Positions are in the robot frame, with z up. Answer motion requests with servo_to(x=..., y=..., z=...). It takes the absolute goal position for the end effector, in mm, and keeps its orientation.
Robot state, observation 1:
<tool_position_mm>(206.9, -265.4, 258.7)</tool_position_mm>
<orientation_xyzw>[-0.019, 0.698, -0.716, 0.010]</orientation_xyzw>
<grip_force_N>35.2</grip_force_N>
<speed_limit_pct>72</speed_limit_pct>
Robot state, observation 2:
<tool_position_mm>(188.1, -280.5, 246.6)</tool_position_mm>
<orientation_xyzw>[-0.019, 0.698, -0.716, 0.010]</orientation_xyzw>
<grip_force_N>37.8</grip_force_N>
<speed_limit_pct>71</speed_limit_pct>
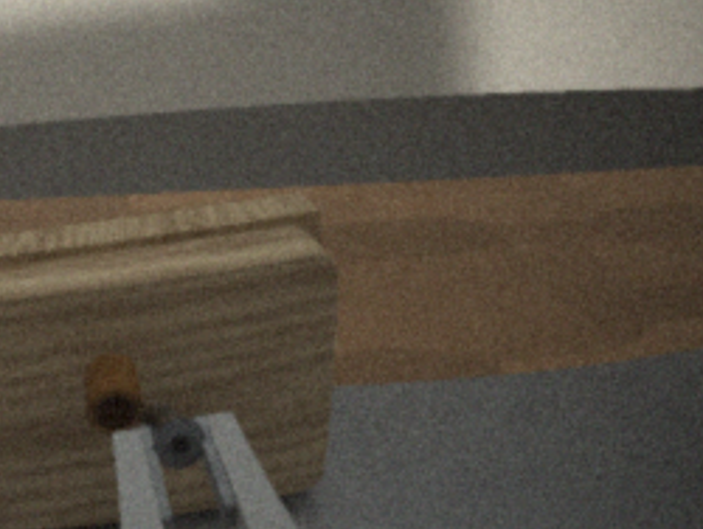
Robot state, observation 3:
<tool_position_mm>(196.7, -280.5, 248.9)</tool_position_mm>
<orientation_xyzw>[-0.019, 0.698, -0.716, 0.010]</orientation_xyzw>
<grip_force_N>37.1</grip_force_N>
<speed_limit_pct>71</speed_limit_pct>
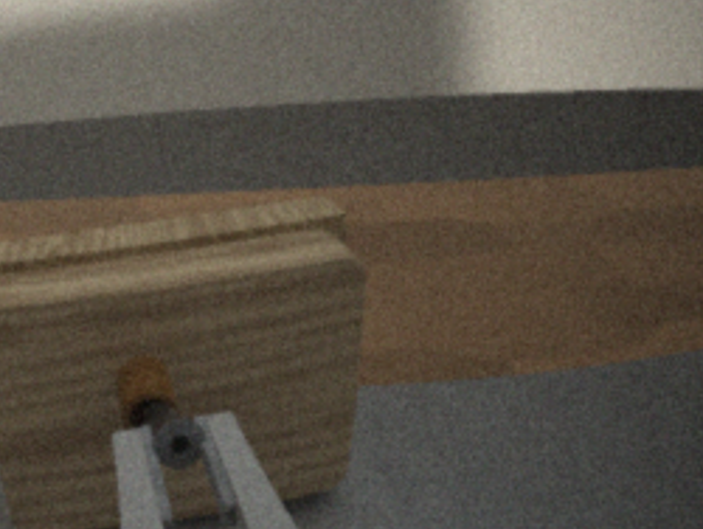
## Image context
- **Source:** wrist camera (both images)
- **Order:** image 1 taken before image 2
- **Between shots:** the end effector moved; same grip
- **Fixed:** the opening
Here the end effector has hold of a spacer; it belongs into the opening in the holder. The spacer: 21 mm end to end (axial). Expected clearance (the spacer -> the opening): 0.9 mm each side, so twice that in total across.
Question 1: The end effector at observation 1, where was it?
(206.9, -265.4, 258.7)

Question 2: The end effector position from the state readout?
(196.7, -280.5, 248.9)
